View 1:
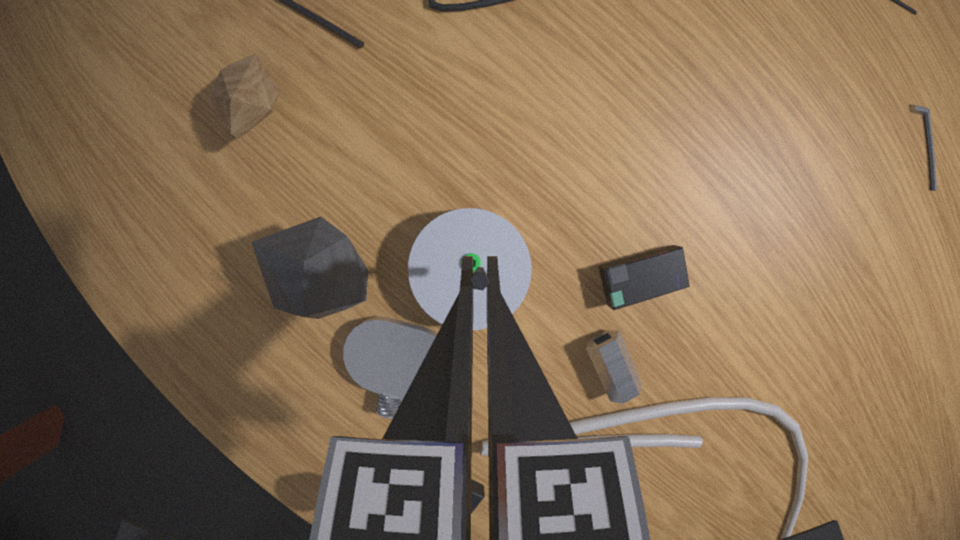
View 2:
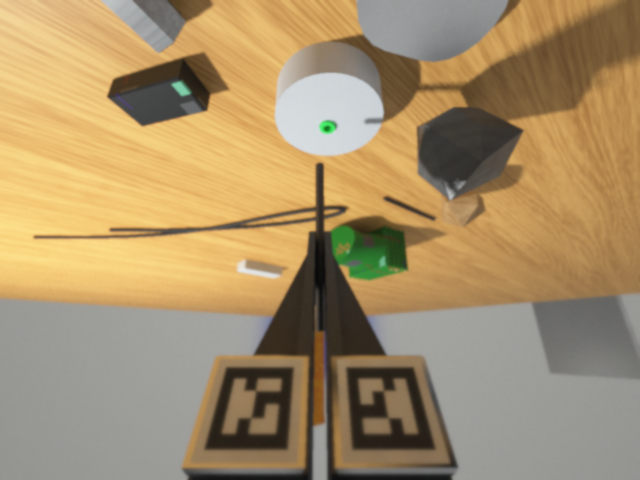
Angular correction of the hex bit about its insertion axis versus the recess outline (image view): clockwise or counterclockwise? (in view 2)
clockwise
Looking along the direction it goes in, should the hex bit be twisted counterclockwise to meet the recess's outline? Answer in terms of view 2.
No.
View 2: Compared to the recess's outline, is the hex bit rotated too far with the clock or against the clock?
against
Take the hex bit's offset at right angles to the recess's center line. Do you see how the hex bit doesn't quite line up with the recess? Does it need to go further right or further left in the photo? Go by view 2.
It needs to go further right.
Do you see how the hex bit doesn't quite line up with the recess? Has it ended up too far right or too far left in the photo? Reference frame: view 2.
It's ended up too far left.
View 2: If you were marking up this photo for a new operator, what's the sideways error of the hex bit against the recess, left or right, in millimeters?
Left, 3.2 mm
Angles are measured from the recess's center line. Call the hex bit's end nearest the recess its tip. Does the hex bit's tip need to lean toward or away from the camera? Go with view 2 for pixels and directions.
It needs to lean away from the camera.
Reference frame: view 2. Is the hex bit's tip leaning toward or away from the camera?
It's leaning toward the camera.
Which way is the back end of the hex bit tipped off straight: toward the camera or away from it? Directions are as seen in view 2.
The back end is tipped away from the camera.
